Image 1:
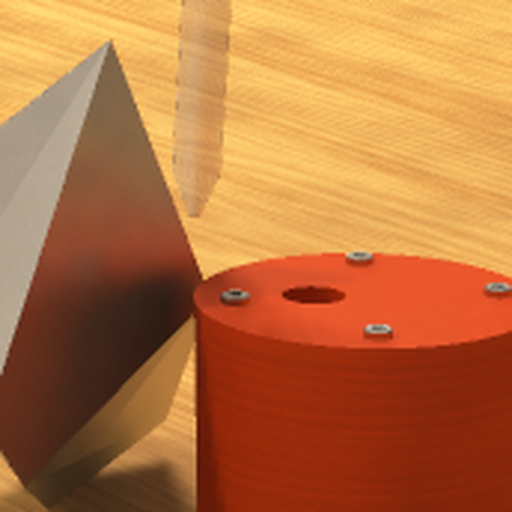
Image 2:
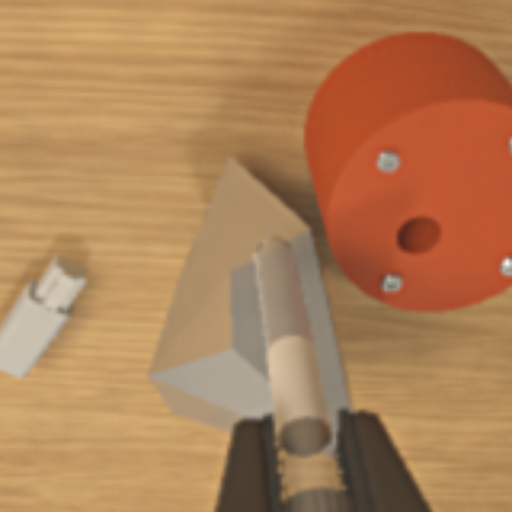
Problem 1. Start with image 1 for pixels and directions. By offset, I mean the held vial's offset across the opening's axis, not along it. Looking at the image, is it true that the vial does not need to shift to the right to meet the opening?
No
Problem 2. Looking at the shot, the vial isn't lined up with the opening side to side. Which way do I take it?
Right
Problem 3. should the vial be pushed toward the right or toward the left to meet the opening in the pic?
toward the right
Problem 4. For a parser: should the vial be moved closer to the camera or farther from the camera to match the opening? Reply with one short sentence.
It should be moved closer to the camera.
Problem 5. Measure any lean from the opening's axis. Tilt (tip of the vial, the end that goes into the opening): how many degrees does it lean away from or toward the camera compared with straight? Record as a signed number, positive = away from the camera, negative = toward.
-5°
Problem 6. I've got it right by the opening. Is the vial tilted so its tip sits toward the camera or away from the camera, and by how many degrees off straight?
Tip toward the camera, 5°
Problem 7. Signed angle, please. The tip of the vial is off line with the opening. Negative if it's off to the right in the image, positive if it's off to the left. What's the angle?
4°
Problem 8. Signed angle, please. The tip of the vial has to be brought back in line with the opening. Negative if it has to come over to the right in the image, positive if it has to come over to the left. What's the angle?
-4°
